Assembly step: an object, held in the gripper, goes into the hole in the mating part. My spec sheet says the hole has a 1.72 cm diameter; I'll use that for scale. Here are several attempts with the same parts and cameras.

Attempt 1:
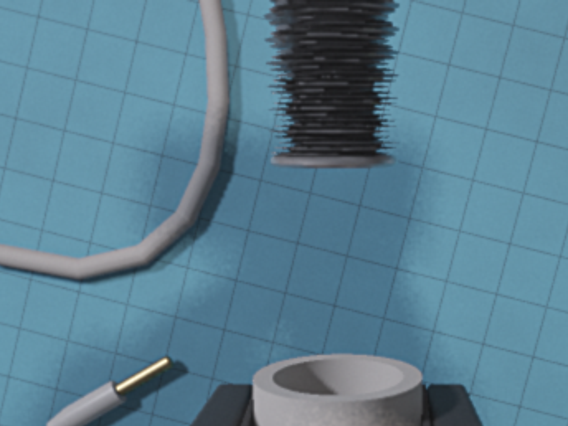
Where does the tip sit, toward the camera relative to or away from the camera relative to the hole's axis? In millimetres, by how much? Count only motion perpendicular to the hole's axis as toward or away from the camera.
0.0 mm
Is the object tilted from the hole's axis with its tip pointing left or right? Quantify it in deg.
0 degrees
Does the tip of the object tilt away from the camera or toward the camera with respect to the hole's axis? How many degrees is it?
0 degrees
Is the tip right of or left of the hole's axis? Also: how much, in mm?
0.0 mm
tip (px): [334, 166]
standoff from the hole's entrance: 26.6 mm

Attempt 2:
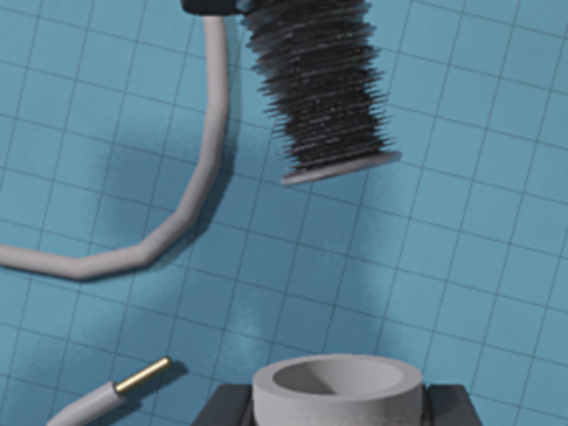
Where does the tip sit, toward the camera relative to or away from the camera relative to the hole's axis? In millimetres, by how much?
away, 1.6 mm
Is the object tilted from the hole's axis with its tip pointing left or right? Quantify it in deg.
right, 13 degrees
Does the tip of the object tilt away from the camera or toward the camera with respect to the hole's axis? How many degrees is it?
toward, 1 degree
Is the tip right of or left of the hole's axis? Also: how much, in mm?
right, 1.0 mm
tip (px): [342, 173]
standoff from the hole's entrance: 25.6 mm

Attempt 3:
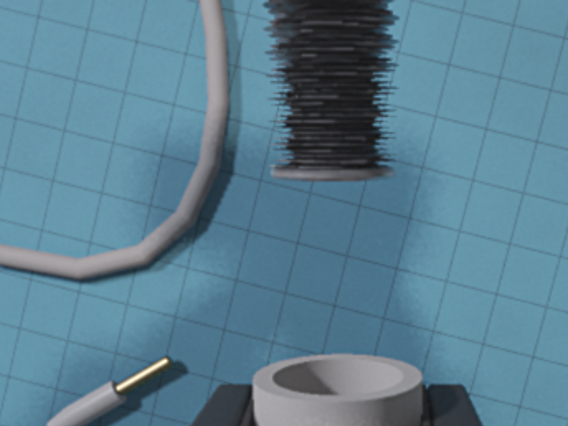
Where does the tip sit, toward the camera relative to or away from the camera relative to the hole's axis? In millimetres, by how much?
toward, 0.5 mm
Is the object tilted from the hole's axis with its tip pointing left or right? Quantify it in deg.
0 degrees
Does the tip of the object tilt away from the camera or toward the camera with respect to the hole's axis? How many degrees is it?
0 degrees
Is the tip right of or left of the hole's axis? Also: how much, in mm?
left, 0.1 mm
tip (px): [334, 178]
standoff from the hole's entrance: 25.2 mm

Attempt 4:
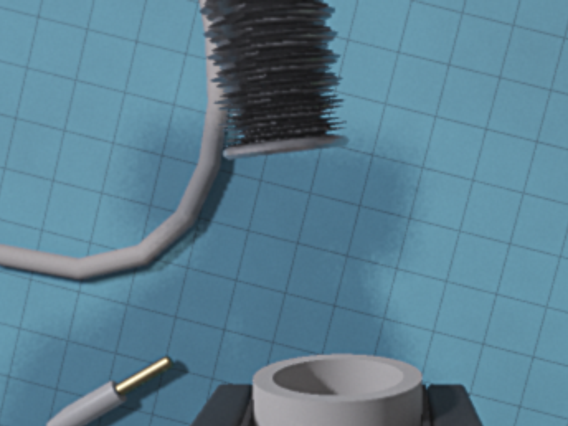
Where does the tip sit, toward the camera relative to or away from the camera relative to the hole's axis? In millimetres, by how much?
away, 1.6 mm
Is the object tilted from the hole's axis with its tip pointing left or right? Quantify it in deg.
right, 6 degrees
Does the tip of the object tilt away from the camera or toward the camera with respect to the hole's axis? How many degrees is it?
toward, 2 degrees
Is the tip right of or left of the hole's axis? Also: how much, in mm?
left, 5.7 mm
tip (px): [287, 152]
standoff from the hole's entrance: 28.1 mm

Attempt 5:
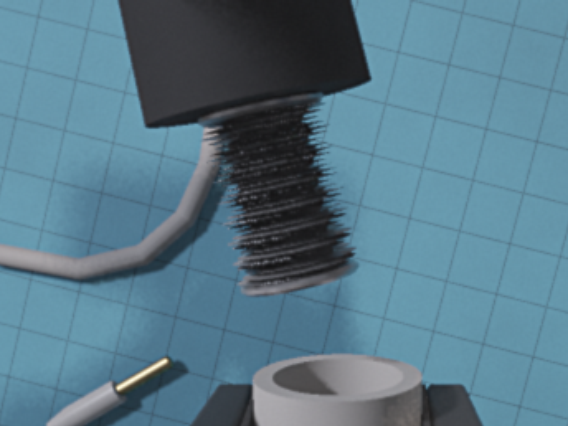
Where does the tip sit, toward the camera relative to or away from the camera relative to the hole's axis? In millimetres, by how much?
away, 1.2 mm
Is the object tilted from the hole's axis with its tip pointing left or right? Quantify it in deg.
right, 12 degrees
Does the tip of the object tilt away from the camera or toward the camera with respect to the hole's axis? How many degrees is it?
toward, 2 degrees
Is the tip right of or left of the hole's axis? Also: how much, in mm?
left, 4.4 mm
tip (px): [301, 281]
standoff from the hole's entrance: 12.2 mm

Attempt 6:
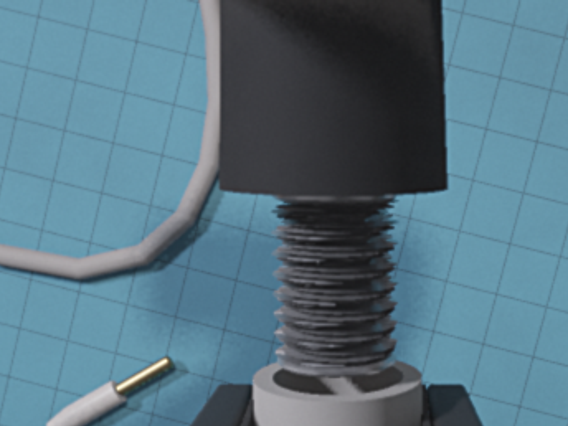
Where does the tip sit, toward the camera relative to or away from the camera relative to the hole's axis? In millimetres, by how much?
toward, 0.4 mm
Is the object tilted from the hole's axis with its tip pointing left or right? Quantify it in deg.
0 degrees
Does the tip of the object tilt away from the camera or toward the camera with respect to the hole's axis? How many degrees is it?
0 degrees
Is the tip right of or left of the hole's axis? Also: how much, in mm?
left, 0.1 mm
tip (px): [336, 362]
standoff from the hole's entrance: 2.0 mm

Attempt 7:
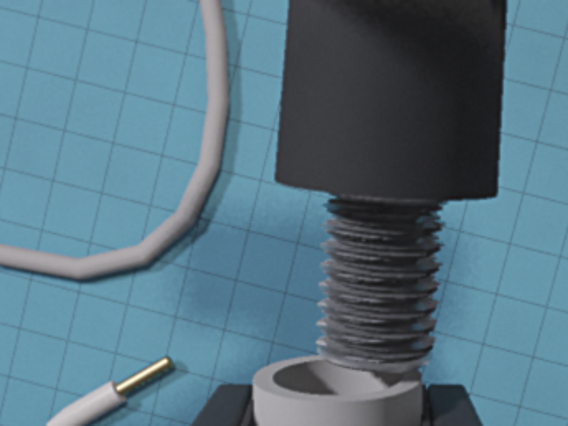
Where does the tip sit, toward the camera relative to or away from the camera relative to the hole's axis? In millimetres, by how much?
away, 2.1 mm
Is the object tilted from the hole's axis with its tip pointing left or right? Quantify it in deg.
left, 4 degrees
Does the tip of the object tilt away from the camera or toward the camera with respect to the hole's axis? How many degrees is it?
away, 2 degrees
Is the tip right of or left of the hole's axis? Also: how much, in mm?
right, 4.9 mm
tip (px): [375, 355]
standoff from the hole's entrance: 2.1 mm

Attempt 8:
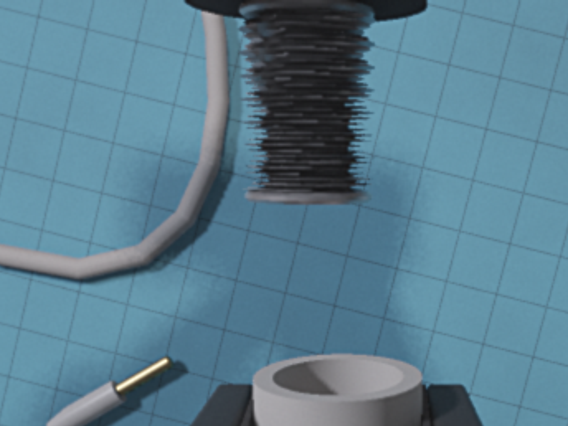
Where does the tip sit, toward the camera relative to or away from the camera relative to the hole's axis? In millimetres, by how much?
toward, 1.1 mm
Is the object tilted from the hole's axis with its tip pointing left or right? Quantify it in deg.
left, 1 degree
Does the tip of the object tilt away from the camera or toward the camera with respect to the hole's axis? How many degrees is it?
toward, 2 degrees
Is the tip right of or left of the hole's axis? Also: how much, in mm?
left, 3.2 mm
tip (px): [309, 201]
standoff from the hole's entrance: 22.5 mm
